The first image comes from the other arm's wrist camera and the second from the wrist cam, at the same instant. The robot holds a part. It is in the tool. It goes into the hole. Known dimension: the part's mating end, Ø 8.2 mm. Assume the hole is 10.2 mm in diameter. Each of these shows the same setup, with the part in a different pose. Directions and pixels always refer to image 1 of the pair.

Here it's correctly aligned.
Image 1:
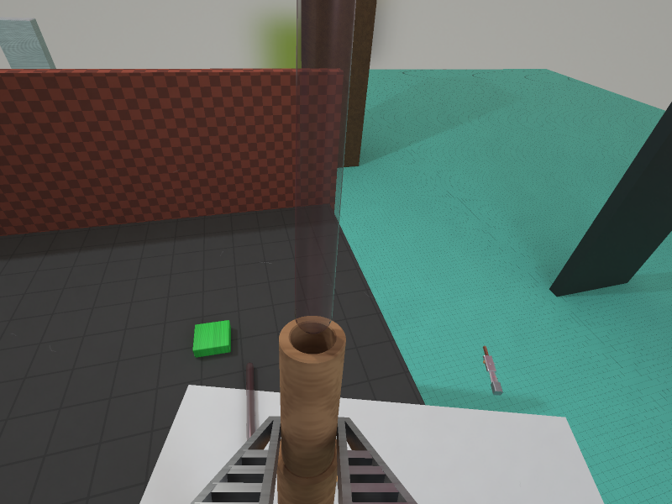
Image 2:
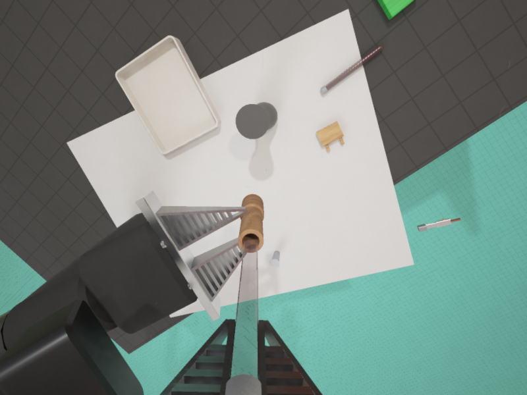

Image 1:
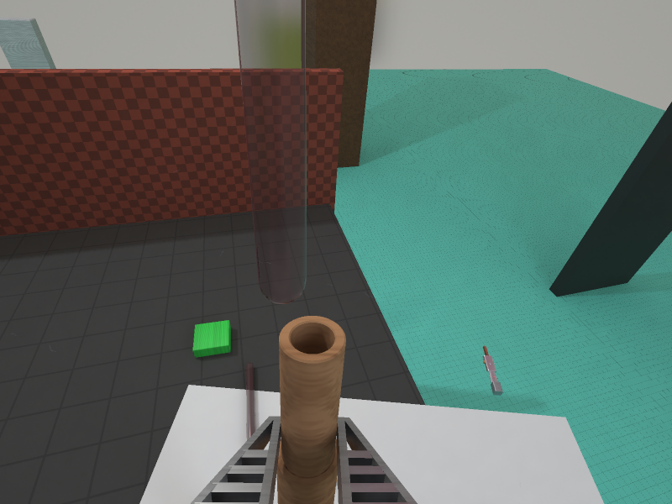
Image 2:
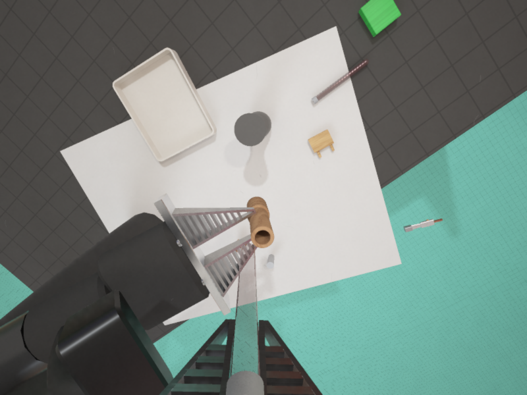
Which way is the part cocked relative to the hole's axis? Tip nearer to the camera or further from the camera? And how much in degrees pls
1° further

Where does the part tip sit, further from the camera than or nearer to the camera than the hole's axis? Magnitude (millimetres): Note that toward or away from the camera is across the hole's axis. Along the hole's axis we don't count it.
8 mm nearer

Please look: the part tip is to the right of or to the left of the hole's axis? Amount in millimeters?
6 mm left
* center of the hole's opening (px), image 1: [312, 336]

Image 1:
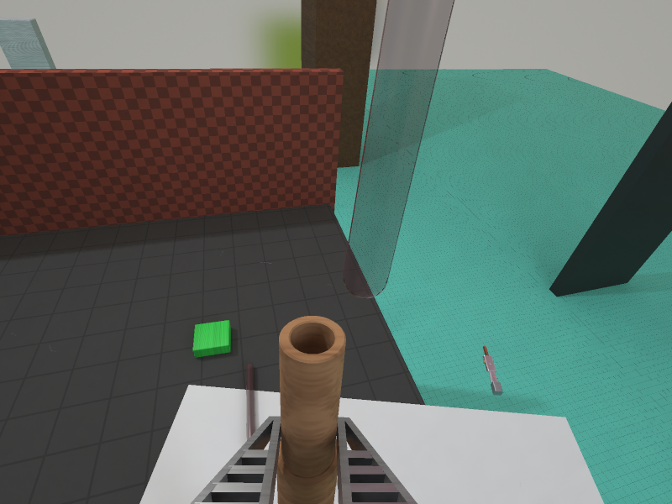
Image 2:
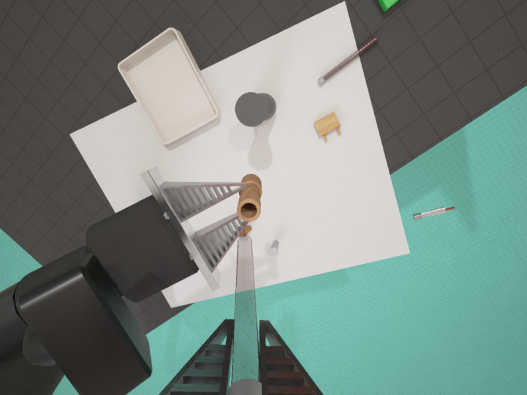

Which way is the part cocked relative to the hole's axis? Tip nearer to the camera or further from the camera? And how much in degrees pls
1° nearer

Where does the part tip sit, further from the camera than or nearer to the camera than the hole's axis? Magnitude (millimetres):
6 mm nearer

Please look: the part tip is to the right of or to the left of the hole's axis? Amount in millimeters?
9 mm right
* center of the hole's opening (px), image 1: [312, 336]

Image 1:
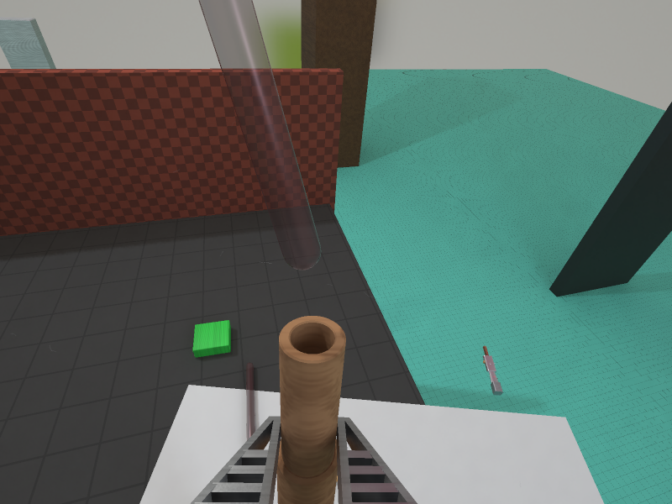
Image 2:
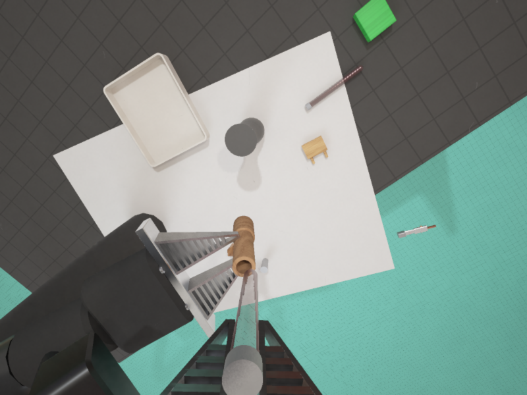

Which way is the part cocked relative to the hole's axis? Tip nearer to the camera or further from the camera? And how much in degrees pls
6° nearer

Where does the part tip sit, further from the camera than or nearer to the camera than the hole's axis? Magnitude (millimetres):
5 mm further

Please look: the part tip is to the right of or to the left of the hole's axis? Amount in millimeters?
2 mm left
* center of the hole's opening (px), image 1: [312, 336]

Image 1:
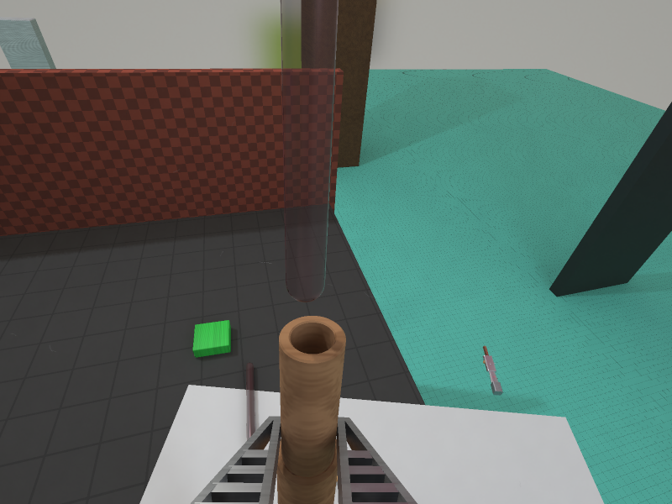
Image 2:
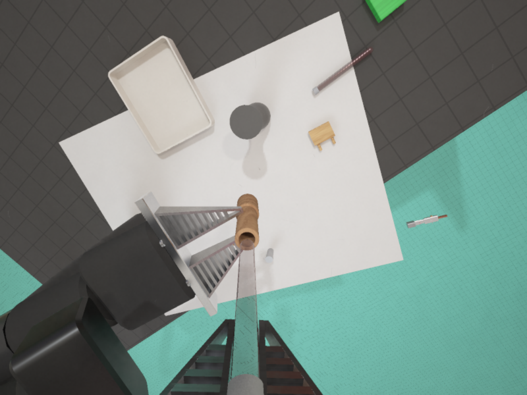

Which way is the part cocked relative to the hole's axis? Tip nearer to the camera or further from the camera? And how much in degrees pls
0°

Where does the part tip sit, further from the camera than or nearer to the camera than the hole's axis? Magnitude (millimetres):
1 mm further

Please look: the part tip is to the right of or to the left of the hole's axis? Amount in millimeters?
2 mm left
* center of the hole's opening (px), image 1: [312, 336]
